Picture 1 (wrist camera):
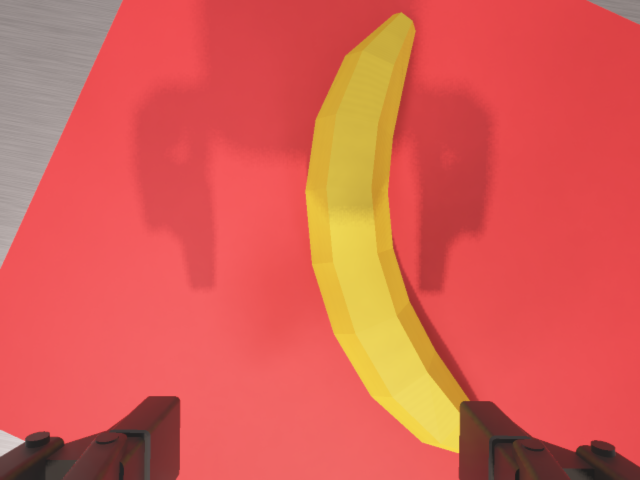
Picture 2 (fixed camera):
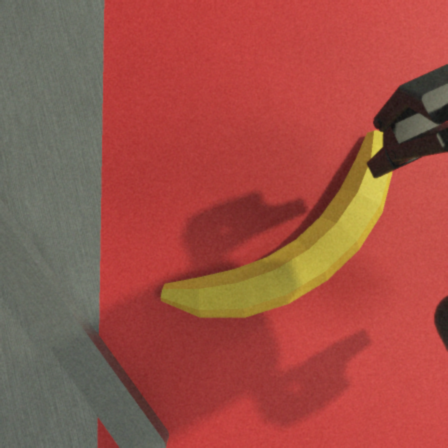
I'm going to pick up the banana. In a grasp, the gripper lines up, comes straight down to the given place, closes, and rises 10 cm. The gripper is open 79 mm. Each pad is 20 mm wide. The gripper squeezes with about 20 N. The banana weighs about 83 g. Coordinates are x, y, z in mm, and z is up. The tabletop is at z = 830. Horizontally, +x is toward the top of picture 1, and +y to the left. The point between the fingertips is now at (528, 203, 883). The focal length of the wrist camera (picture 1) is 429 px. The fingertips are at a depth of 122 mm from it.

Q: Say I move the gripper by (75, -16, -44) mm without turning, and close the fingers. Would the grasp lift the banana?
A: Yes.

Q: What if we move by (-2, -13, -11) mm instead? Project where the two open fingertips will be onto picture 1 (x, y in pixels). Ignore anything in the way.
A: (233, 425) and (489, 429)

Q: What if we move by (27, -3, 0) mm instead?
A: (191, 341) and (470, 345)

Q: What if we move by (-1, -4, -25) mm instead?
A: (216, 405) and (447, 409)

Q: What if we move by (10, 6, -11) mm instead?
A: (172, 386) and (426, 390)

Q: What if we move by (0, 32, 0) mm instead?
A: (66, 436) and (344, 440)
